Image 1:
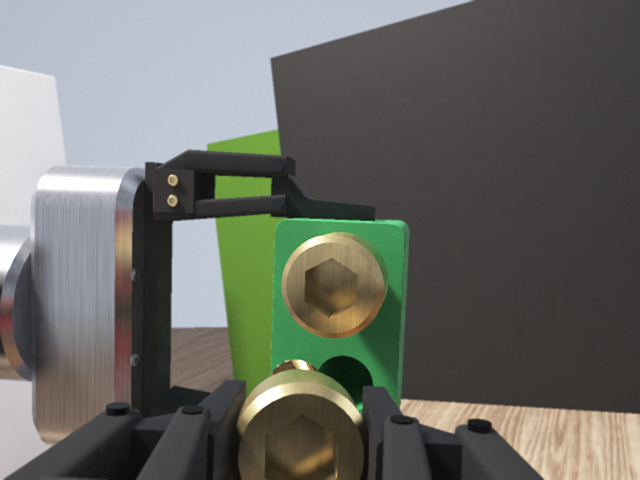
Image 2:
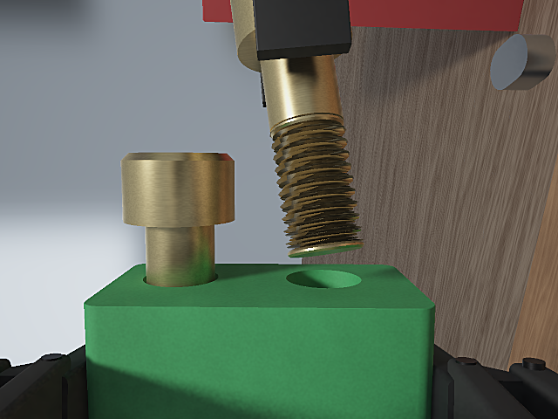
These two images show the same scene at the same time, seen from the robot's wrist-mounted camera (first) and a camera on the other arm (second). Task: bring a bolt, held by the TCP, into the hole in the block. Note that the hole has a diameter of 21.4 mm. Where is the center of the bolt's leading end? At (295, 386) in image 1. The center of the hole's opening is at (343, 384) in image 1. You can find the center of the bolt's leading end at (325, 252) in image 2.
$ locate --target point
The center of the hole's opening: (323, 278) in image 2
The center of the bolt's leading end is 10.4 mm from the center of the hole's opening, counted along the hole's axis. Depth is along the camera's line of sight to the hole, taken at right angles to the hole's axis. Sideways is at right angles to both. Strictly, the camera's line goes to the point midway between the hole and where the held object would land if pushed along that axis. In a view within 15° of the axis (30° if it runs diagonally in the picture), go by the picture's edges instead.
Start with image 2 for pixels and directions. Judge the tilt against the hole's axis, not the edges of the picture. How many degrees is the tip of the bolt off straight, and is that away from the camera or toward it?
14°, toward the camera
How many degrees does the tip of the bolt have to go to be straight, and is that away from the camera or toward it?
14°, away from the camera
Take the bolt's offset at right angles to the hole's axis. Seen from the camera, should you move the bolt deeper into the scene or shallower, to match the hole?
Deeper
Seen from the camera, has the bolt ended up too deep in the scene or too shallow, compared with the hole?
Too shallow
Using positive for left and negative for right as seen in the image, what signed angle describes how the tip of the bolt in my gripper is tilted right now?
-9°
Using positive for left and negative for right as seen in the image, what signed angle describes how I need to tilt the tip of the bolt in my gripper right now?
9°
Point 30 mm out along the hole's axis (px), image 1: (328, 415)
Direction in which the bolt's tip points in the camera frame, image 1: [-0.05, 0.06, 1.00]
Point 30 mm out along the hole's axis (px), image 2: (324, 172)
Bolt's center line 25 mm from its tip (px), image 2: (311, 156)
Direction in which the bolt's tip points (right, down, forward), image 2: [0.13, 0.98, -0.15]
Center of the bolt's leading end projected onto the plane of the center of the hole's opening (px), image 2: (325, 293)
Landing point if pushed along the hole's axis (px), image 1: (302, 377)
